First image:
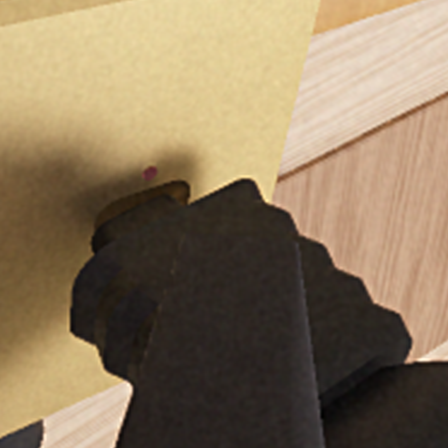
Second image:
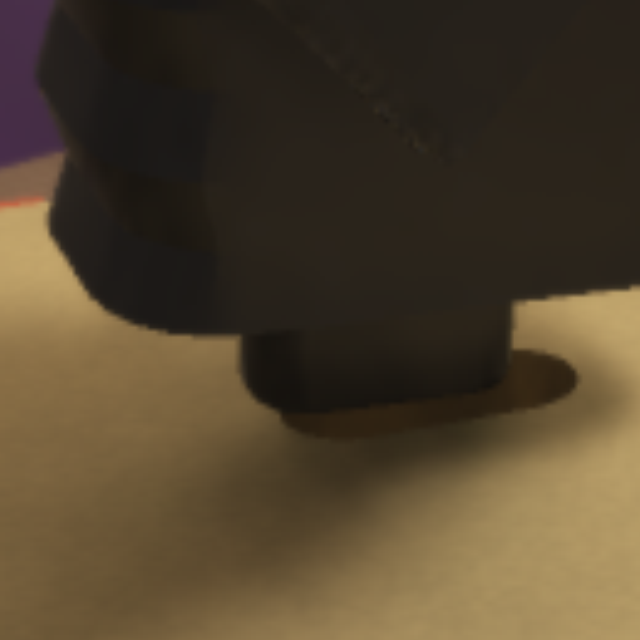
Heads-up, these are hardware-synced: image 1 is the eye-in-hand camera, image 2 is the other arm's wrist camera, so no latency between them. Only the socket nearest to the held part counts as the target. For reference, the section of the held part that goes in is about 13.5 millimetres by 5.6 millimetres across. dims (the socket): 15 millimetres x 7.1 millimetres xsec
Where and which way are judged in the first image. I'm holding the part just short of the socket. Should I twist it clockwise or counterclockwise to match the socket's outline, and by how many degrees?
Clockwise, 4 degrees.
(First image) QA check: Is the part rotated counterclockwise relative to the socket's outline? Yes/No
Yes
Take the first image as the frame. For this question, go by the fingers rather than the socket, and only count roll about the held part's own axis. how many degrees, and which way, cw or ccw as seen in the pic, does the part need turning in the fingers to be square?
4° ccw
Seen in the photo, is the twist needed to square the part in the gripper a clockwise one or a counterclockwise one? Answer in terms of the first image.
It's a counterclockwise twist.
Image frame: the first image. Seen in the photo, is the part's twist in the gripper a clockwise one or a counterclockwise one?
It's a clockwise twist.
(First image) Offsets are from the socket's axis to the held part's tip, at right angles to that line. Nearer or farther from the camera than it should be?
nearer
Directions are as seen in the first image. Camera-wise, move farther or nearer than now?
Farther
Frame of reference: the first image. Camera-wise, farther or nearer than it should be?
Nearer
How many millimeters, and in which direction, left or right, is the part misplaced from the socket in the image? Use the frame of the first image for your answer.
2.1 mm, left
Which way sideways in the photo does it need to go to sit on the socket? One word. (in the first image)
right
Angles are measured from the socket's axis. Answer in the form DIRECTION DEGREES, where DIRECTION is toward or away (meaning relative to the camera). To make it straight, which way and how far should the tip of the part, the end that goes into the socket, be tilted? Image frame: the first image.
away 6
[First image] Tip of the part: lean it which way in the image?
Right
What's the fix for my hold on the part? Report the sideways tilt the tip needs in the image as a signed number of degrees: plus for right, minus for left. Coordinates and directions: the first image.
2°
